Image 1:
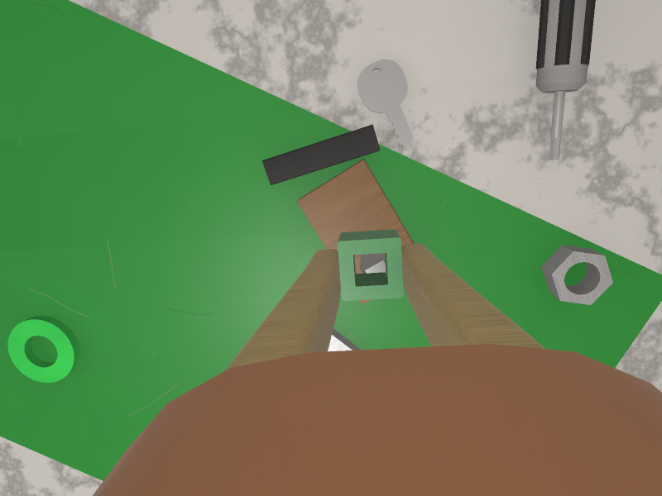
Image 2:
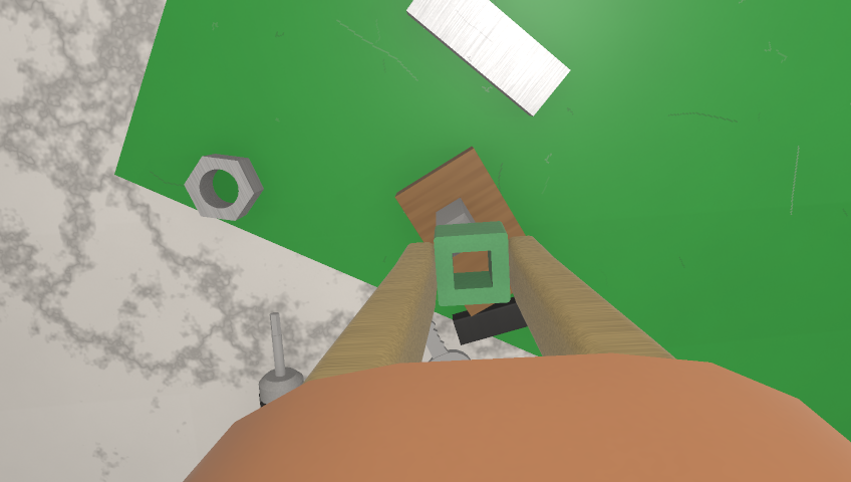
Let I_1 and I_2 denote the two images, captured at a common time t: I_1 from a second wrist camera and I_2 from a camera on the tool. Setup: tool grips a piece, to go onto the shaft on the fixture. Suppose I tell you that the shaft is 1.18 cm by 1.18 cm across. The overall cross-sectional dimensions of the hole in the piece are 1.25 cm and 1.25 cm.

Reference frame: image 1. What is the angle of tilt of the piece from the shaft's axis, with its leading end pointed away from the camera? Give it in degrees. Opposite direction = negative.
0.7

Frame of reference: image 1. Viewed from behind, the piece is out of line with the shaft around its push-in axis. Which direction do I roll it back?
Counterclockwise

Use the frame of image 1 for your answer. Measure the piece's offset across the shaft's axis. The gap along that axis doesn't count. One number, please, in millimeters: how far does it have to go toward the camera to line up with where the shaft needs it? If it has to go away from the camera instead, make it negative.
-7 mm

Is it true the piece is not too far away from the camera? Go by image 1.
Yes
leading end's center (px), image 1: (369, 258)
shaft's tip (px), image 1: (379, 274)
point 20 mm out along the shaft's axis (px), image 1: (380, 289)
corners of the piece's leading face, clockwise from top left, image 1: (339, 232), (397, 228), (399, 284), (343, 287)
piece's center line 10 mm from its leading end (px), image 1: (370, 264)
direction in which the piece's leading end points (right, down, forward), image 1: [0.06, -0.22, 0.97]
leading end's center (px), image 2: (470, 255)
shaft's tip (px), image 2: (458, 236)
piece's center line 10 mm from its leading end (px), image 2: (471, 263)
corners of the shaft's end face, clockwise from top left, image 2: (441, 232), (463, 219), (475, 240), (454, 252)
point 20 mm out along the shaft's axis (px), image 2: (461, 250)
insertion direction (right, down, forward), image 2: [0.02, -0.24, 0.97]
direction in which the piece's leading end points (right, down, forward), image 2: [0.04, -0.25, 0.97]
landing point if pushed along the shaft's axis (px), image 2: (470, 254)
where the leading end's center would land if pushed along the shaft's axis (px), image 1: (369, 258)

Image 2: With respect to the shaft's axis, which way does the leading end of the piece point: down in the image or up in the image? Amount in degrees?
0.8° up
